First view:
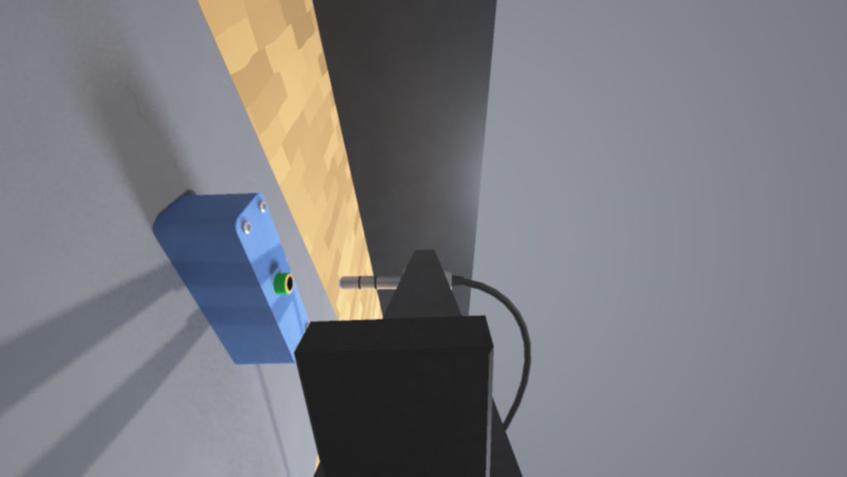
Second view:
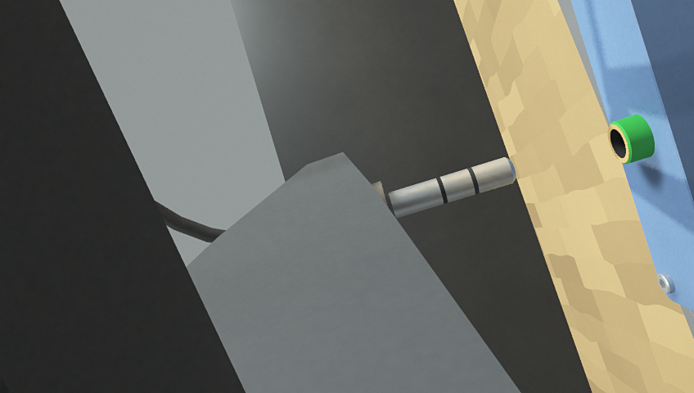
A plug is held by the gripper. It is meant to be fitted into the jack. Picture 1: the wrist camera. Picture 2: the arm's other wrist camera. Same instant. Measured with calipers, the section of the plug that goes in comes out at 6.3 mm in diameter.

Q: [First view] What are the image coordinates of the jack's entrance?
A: (289, 283)

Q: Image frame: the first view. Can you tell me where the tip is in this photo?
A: (340, 282)

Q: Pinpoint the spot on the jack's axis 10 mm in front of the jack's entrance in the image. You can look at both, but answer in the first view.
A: (310, 282)

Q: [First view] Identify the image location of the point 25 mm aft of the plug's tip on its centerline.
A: (393, 282)

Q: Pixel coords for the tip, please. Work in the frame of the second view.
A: (512, 169)

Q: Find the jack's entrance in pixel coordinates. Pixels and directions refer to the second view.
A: (618, 143)

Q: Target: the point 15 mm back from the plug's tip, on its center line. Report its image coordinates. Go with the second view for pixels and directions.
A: (449, 188)

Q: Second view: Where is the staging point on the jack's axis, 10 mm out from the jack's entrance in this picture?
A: (574, 157)

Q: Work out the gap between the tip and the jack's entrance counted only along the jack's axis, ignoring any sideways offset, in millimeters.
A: 23.6

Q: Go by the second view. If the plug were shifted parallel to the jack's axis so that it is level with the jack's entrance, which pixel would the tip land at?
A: (613, 136)

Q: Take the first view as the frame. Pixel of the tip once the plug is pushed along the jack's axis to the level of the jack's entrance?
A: (291, 284)

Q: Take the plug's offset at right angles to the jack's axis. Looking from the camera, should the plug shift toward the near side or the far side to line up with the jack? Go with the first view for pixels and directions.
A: Near side

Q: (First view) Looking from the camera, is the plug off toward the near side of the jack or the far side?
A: Far side

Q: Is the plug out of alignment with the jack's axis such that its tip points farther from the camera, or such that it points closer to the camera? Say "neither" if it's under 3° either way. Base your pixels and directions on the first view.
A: neither
